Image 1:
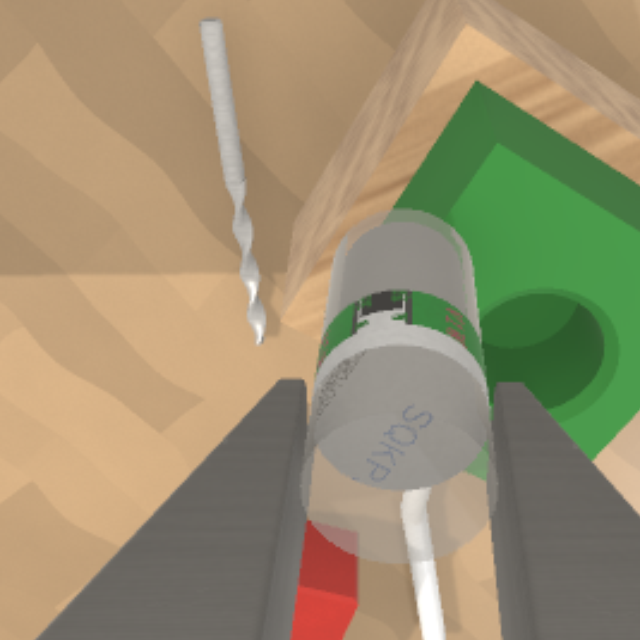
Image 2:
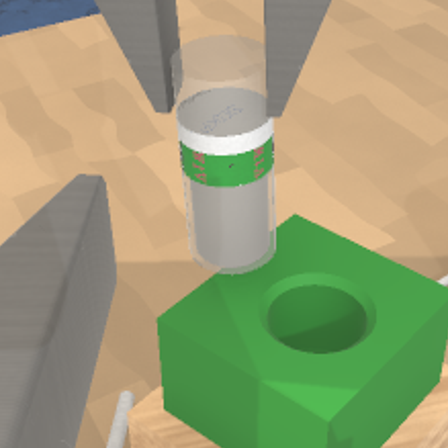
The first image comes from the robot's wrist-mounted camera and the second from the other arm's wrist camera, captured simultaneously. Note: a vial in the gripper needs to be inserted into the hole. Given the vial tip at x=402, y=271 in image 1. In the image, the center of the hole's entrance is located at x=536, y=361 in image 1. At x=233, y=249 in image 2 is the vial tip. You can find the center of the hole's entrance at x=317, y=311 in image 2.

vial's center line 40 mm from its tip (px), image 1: x=399, y=454
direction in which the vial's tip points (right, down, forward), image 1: [0.03, -0.59, 0.80]
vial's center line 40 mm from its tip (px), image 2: x=222, y=85
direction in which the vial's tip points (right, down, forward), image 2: [0.03, 0.79, 0.61]
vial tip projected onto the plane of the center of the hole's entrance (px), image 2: x=233, y=254
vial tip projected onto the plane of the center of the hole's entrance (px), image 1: x=401, y=266
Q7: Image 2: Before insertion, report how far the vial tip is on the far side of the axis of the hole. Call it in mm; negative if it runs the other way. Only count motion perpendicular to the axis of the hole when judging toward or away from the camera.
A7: 17.4
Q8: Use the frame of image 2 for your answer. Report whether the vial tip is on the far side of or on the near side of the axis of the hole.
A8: far side
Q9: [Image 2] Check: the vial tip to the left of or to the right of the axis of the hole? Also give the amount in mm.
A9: left, 17.9 mm
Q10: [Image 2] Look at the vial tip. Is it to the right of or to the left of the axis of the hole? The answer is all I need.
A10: left
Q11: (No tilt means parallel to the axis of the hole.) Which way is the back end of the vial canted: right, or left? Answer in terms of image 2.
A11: It's canted left.
